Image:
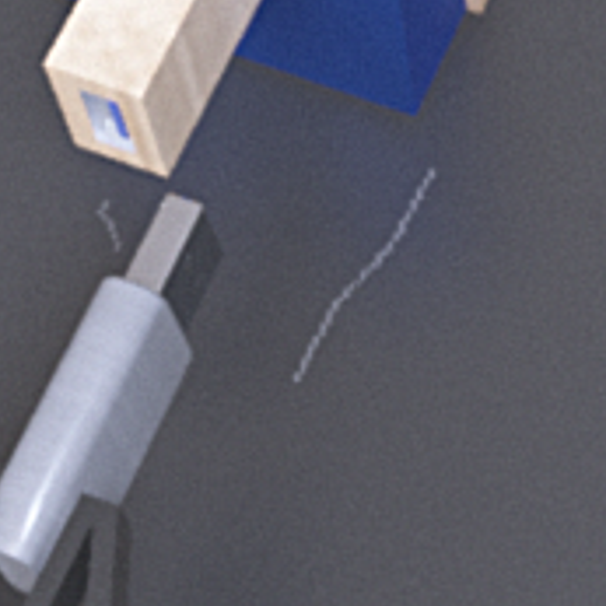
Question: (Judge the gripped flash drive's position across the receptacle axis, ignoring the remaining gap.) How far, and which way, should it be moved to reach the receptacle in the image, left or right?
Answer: 14.1 mm left
